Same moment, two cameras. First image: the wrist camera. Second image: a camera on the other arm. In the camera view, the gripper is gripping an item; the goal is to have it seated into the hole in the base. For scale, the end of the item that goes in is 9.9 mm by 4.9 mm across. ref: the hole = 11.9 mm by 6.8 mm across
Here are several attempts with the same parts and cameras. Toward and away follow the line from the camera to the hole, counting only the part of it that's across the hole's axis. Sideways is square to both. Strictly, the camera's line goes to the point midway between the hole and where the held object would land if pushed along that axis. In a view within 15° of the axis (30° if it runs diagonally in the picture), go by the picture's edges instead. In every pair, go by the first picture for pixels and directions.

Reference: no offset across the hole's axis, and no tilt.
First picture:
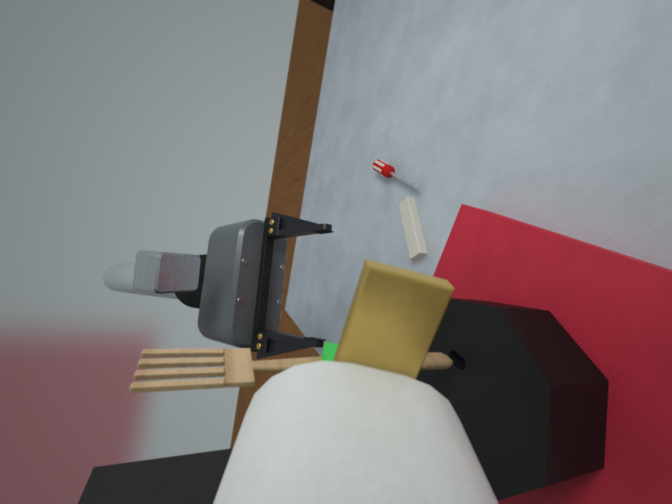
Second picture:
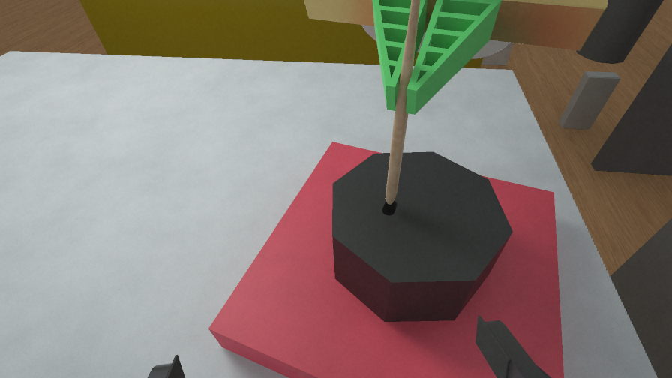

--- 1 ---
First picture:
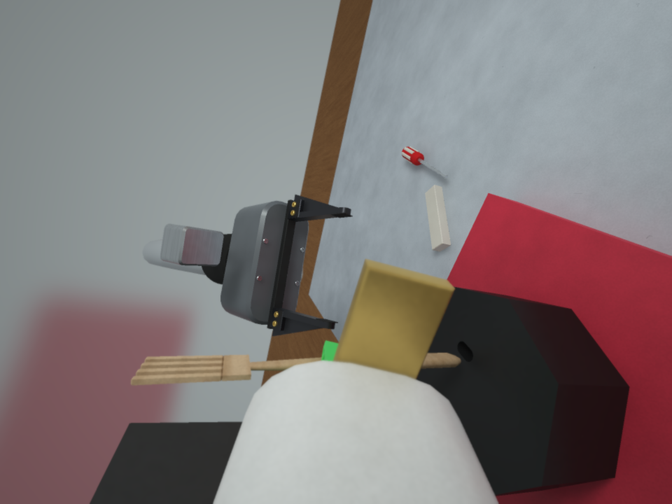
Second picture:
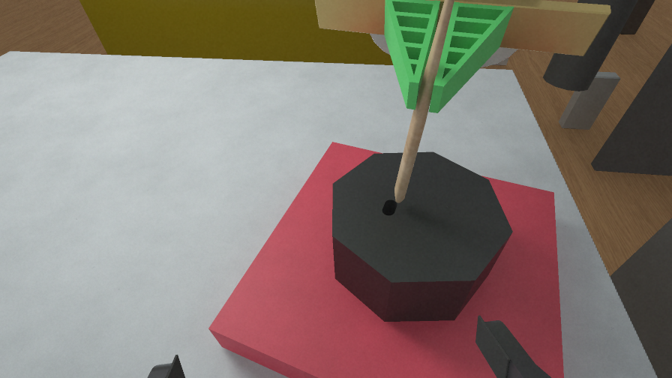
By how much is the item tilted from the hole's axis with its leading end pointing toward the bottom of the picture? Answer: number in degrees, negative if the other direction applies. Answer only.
-4
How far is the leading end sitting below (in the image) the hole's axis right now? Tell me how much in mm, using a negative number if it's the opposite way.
+4.3
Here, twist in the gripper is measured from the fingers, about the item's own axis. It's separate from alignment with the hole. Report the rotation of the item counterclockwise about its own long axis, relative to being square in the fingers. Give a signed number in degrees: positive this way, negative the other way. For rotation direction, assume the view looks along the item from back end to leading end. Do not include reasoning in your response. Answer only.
+17
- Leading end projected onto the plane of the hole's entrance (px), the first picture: (465, 360)
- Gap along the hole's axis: 5.5 mm

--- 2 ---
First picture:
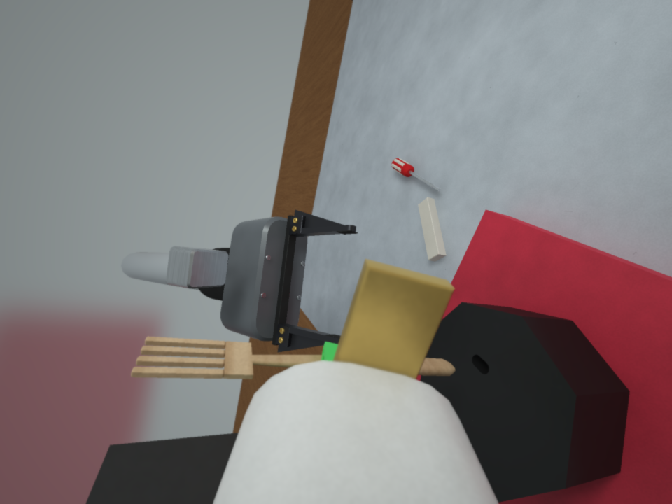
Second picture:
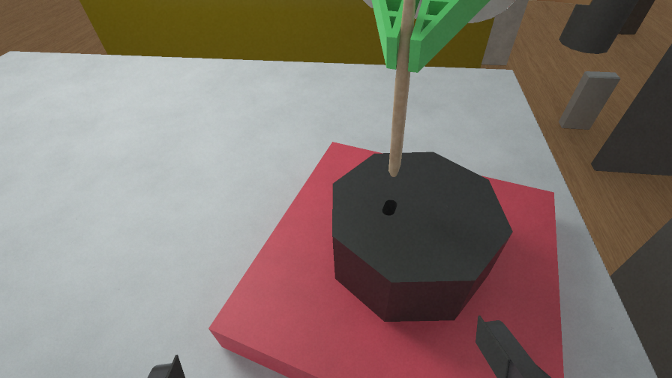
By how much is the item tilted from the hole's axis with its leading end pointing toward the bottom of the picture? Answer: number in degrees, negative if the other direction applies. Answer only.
+2
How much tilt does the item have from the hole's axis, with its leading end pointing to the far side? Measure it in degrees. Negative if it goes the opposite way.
-1
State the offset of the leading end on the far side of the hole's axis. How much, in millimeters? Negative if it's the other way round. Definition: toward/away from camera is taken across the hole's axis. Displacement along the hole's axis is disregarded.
-1.9
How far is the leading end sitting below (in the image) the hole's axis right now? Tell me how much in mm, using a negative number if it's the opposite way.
+1.4
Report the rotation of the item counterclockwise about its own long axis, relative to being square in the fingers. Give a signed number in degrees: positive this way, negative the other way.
0
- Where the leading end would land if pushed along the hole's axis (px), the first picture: (483, 367)
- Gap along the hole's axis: 23.7 mm

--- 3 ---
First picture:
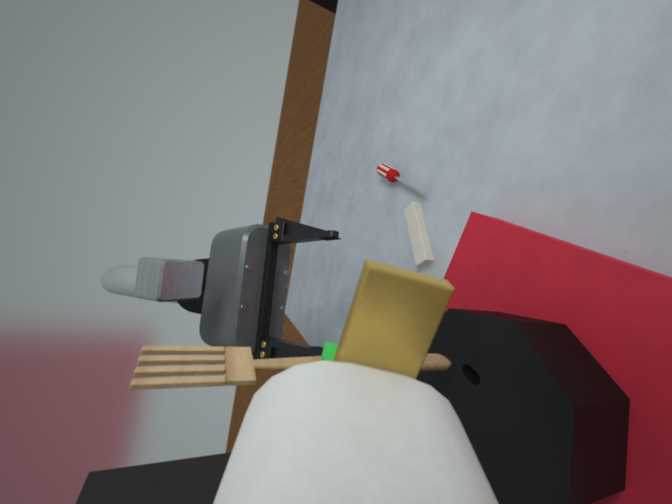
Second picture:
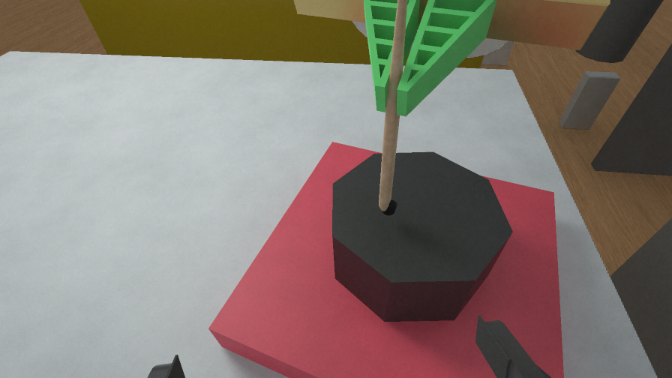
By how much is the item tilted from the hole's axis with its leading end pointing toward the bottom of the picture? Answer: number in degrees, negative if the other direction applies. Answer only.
0
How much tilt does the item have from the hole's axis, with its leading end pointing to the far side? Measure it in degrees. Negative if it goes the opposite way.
+1
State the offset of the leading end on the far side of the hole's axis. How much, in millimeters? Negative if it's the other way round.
+5.7
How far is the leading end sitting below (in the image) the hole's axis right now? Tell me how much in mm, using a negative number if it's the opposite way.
-6.7
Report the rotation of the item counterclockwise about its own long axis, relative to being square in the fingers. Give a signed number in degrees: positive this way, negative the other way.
0
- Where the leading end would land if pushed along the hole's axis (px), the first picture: (459, 361)
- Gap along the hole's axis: 9.4 mm

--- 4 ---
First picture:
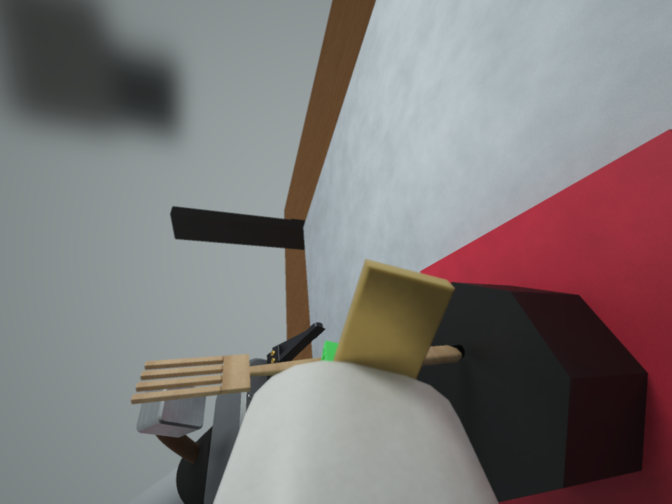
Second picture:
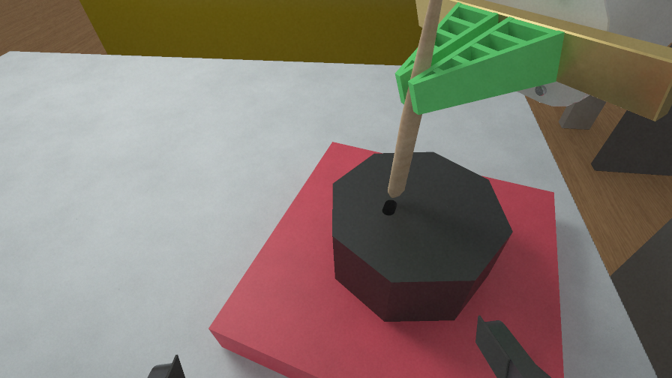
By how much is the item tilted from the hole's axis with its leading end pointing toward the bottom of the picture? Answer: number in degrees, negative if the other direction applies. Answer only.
-3
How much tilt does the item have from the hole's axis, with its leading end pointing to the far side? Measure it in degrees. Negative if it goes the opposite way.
0
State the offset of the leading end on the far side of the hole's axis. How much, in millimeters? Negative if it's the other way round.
-5.9
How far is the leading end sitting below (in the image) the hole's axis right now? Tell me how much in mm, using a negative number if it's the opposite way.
+0.6
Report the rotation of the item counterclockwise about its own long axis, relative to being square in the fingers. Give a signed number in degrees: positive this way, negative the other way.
0
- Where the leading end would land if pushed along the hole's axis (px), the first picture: (465, 352)
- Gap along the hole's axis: 4.4 mm
